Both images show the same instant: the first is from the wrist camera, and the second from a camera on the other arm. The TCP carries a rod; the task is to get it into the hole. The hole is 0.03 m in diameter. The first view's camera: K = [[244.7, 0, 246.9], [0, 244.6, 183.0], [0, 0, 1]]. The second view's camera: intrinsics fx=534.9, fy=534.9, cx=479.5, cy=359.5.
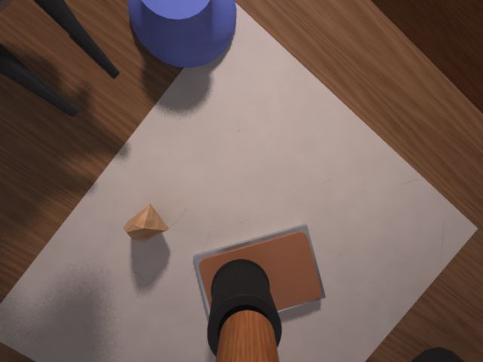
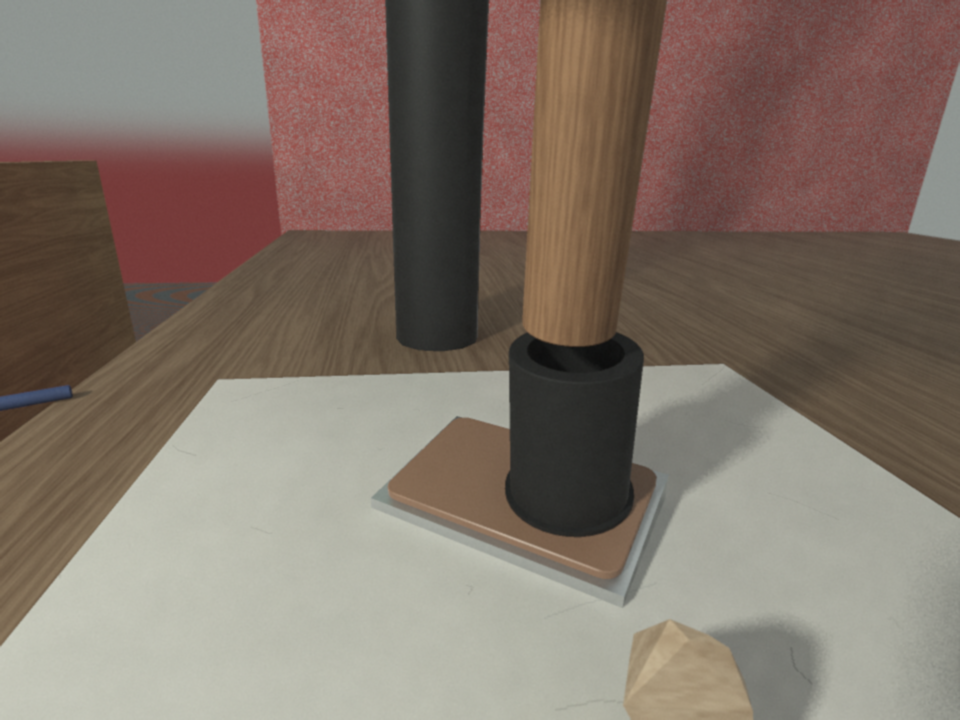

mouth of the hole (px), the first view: [244, 331]
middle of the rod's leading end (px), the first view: [247, 337]
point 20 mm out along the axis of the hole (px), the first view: [247, 357]
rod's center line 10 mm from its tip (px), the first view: [247, 351]
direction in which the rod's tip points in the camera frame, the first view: [0.00, 0.00, 1.00]
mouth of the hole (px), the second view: [575, 350]
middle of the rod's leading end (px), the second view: [568, 323]
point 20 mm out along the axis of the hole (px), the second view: [578, 288]
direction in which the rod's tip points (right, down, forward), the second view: [-0.01, 0.87, 0.50]
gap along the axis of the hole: 9.6 mm
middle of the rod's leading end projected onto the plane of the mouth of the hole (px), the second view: [567, 352]
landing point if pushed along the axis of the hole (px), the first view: [246, 326]
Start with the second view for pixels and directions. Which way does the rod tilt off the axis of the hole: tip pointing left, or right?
left
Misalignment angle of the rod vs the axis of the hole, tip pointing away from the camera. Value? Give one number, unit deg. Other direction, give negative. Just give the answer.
2
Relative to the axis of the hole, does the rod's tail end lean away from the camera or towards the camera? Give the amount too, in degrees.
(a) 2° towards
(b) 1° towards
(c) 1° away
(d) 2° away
a
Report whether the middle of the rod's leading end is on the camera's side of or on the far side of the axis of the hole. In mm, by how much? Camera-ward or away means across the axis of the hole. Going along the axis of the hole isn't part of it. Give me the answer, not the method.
camera's side, 2.0 mm
